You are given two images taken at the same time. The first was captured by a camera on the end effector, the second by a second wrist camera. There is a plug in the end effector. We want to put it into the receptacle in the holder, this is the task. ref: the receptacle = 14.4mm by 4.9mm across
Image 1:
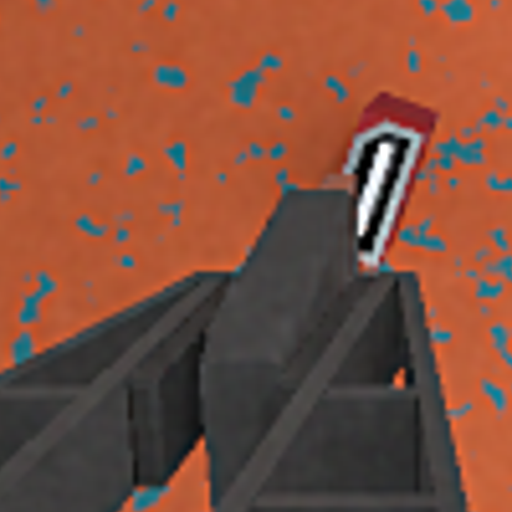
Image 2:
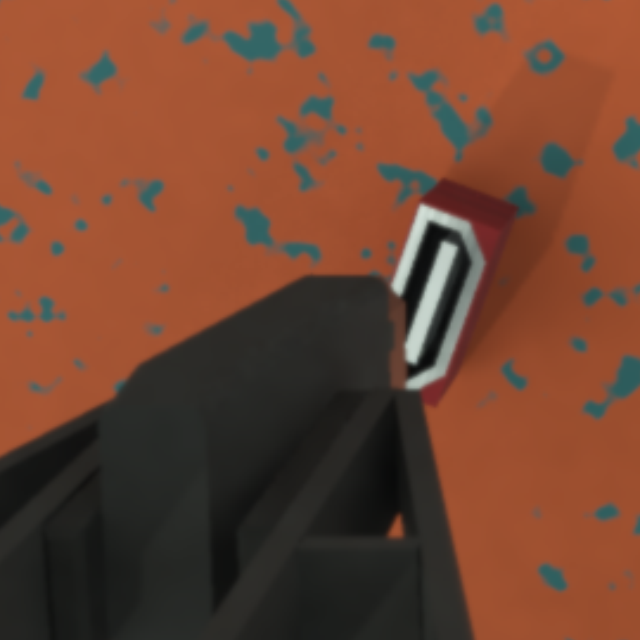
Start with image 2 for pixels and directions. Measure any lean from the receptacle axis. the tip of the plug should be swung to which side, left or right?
left
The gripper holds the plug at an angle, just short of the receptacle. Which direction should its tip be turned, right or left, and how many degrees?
Left, 3 degrees
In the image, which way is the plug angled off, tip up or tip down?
Tip down
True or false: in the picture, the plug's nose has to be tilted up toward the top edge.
True
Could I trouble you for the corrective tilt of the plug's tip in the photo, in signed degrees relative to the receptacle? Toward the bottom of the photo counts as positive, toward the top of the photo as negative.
-3°
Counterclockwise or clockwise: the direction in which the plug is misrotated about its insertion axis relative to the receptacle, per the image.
counterclockwise
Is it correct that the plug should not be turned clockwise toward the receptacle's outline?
No
